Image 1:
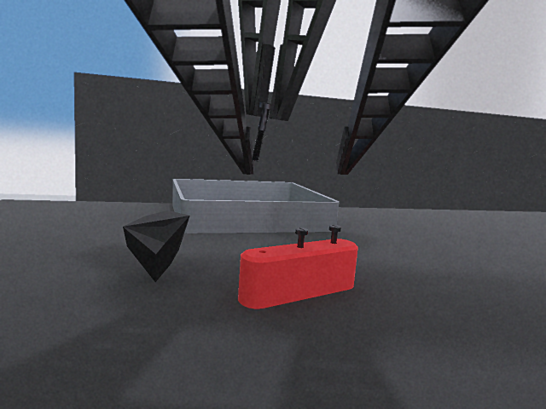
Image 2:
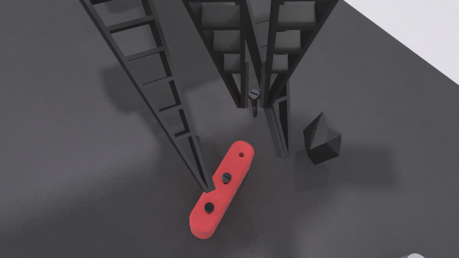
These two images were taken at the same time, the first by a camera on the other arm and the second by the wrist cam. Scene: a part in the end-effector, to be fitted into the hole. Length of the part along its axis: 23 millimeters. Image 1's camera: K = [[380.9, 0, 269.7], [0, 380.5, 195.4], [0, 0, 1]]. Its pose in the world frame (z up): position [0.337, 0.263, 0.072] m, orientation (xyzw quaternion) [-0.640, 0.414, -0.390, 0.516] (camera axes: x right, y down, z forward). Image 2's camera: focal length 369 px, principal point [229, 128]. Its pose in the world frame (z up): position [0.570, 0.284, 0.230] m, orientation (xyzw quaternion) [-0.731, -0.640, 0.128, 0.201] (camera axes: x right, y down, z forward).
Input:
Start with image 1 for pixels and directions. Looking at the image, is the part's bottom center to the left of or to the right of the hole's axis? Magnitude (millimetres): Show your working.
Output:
Bottom at [254, 160], hole at [262, 251]
Gap along the axis ≈ 39.1 mm
Pushed straight in, it lands at [248, 253]
Its miss has a component of 13.7 px left
Scale that way ≈ 2.36 px/mm
Offset = 13.7 / 2.36 = 5.8 mm
Final answer: 5.8 mm left
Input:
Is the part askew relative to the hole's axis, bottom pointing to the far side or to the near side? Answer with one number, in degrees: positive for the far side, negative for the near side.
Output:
+2
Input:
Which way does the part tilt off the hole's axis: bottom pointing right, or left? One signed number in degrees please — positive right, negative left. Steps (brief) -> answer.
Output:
Bottom at [254, 160]
20 mm back along its center line: [265, 110]
If it were straight, that would be at [258, 109]
The difference has a component of 7.5 px right
At about 2.55 px/mm, that's 7.5 / 2.55 = 2.9 mm
Its upper end leans asin(2.9 / 20) = 8° that way, so its bottom points left
Final answer: -8
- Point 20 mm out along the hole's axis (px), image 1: [265, 206]
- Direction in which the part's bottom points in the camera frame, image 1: [-0.22, 0.96, 0.19]
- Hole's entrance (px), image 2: [241, 154]
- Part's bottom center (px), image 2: [254, 115]
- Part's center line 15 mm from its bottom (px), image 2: [254, 101]
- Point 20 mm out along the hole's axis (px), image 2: [245, 140]
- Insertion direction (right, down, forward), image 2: [-0.07, 0.46, 0.89]
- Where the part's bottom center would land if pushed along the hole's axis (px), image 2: [246, 145]
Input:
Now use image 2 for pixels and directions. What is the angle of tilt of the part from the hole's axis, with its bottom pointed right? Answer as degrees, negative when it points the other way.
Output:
+7
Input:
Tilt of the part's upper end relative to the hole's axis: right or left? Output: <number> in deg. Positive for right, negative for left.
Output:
-7
